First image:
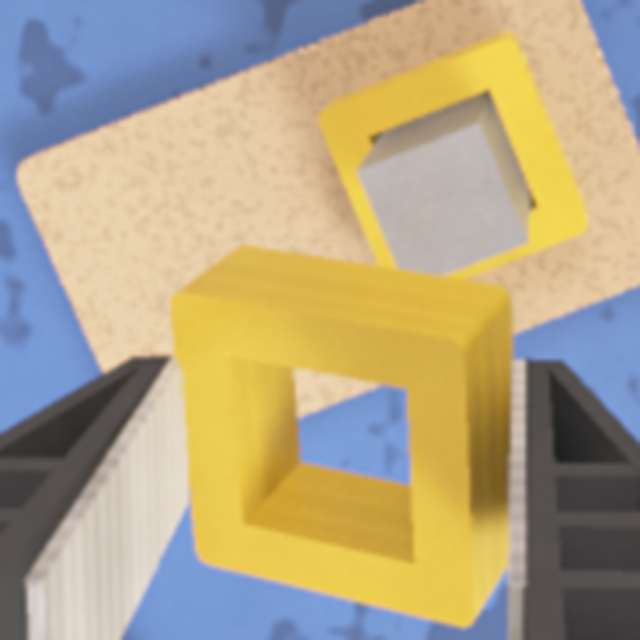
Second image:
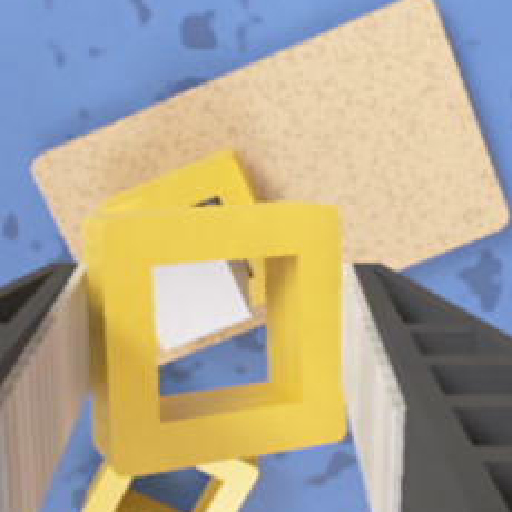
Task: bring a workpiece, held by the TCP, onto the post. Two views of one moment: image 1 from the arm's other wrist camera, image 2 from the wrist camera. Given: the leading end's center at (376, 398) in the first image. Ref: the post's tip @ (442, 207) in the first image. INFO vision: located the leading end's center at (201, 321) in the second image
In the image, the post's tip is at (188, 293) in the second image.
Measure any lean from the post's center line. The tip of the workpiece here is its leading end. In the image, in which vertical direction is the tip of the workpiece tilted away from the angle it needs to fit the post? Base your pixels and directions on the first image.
Up
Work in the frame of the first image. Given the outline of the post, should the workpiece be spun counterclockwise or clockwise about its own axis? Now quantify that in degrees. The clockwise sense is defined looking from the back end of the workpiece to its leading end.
Counterclockwise, 23 degrees
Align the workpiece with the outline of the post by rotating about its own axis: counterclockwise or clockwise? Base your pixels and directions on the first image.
Counterclockwise
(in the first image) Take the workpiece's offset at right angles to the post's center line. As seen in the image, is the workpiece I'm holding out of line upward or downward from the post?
downward
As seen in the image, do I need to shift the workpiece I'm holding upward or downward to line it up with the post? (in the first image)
upward
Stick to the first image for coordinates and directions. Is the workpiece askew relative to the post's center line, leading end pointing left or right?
Right
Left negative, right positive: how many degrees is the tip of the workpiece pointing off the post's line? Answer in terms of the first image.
21°
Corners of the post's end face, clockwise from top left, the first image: (356, 171), (478, 123), (528, 243), (406, 290)
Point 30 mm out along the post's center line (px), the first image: (420, 275)
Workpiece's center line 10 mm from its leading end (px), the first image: (323, 457)
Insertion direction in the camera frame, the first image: [-0.01, -0.11, 0.99]
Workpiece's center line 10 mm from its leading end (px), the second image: (229, 336)
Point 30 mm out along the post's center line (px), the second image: (177, 373)
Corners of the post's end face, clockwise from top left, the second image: (125, 269), (213, 233), (250, 316), (164, 350)
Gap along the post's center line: 36.7 mm
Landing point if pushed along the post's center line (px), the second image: (208, 234)
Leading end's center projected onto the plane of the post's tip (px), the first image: (412, 289)
